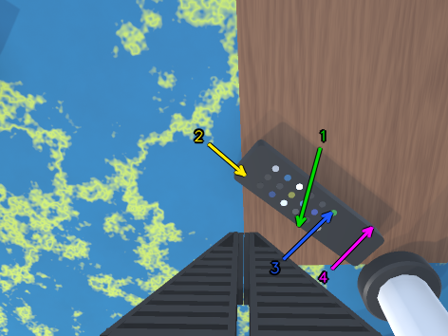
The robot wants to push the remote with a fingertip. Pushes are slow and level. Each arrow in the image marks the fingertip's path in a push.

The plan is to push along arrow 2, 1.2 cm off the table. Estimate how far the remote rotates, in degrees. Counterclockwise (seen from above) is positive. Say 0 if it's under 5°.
0
